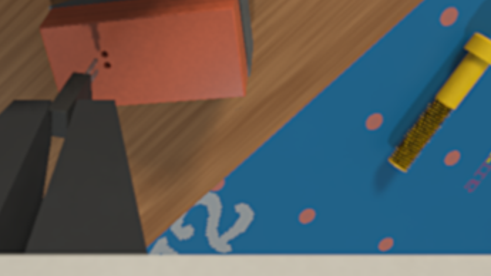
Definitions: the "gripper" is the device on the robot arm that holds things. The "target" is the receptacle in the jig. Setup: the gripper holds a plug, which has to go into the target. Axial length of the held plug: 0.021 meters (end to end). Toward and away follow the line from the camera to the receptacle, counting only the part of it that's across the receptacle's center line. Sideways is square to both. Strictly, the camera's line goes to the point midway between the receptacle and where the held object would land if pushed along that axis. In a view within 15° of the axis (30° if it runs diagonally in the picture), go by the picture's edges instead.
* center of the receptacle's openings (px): (105, 59)
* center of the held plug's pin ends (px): (96, 65)
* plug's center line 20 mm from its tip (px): (59, 122)
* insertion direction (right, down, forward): [0.16, -0.56, 0.81]
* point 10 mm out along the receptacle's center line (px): (94, 85)
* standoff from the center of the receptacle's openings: 3 mm
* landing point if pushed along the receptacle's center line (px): (100, 57)
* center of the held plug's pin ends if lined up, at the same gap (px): (101, 68)
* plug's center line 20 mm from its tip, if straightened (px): (70, 122)
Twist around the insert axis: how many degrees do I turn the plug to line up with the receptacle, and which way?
10°, counterclockwise
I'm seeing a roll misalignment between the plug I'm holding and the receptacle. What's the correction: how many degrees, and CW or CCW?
10° CCW
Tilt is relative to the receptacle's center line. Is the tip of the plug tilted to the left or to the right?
The tip is tilted to the right.
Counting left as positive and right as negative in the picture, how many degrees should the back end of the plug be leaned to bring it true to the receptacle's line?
-5°
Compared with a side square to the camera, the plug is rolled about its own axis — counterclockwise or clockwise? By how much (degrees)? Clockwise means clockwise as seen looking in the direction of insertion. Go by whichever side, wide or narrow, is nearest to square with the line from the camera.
counterclockwise, 31°
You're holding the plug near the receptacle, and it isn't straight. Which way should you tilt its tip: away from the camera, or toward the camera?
away
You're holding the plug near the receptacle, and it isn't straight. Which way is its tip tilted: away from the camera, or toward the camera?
toward
